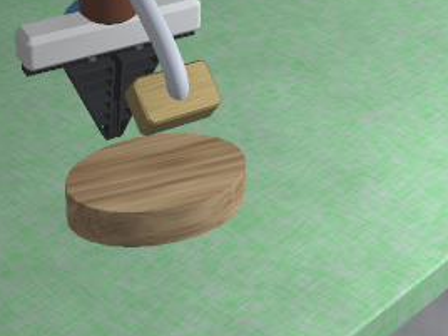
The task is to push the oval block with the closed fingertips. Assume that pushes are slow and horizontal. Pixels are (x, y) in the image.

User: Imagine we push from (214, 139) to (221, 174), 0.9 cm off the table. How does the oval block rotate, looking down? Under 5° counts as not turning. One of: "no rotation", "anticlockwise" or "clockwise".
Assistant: clockwise
